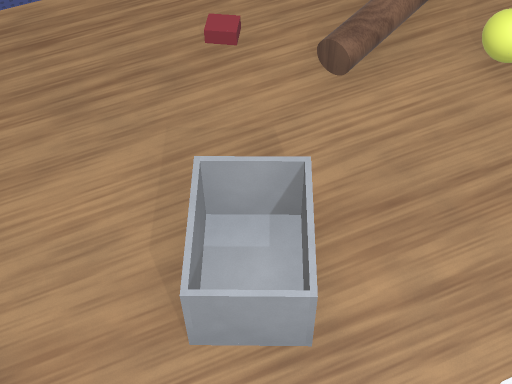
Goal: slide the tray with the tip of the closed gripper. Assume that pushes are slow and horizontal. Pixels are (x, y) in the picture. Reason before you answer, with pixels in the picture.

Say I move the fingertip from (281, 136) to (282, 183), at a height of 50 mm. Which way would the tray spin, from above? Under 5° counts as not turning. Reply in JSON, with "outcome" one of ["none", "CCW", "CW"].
Center of mass: (251, 253)
Looking along the push, its line passes 19 mm left of the center of mass.
Pushing on the left turns it clockwise.
Answer: {"outcome": "CW"}
